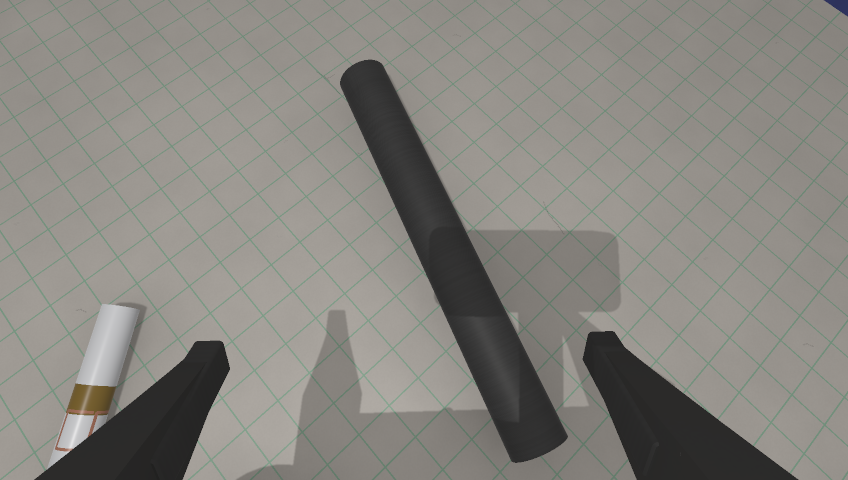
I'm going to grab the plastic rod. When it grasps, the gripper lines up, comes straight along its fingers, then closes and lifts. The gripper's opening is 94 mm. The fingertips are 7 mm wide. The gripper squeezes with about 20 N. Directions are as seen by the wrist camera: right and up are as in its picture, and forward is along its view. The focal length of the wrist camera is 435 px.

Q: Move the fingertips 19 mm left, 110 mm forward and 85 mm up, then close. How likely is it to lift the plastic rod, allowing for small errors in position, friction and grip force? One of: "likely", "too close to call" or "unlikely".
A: unlikely
